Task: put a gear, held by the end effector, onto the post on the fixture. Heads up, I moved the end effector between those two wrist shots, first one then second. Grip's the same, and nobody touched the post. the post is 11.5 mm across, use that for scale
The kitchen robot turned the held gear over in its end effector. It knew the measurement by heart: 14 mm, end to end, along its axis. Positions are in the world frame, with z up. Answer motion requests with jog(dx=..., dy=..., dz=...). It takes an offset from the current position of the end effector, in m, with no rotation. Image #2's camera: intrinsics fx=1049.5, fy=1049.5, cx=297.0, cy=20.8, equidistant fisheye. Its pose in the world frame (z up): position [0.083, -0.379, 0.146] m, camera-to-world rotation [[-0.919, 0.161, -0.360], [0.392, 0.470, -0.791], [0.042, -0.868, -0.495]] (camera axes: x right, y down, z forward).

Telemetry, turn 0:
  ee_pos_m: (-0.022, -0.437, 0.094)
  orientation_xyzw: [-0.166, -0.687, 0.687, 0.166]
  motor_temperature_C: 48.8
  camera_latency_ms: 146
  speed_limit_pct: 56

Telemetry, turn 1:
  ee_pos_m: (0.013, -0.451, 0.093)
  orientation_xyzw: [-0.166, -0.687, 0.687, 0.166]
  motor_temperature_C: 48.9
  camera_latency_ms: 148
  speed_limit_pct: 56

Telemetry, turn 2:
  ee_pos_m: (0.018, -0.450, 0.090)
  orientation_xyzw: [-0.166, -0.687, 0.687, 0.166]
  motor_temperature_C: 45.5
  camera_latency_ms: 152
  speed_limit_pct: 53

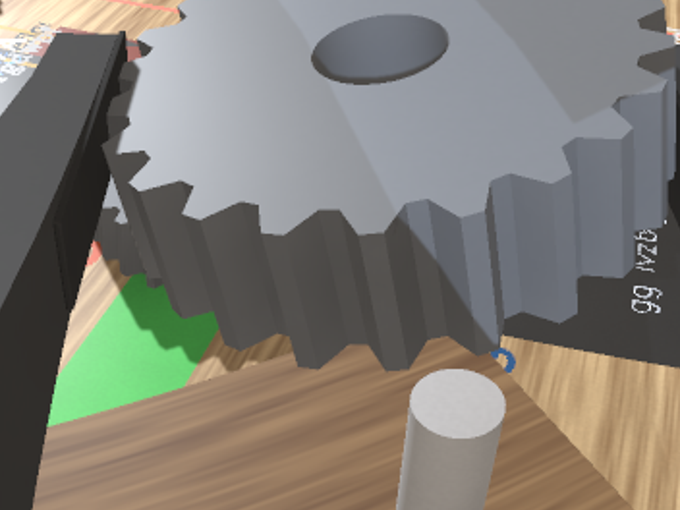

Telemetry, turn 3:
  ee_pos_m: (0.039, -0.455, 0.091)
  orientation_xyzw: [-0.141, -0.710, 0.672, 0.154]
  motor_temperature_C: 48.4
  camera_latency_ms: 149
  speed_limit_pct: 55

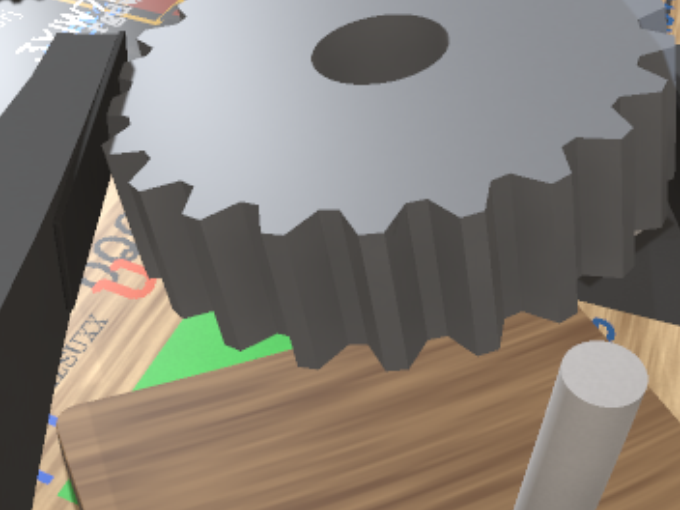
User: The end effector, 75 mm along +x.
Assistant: jog(dx=0.075, dy=0.000, dz=0.000)
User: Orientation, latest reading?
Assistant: [-0.141, -0.710, 0.672, 0.154]
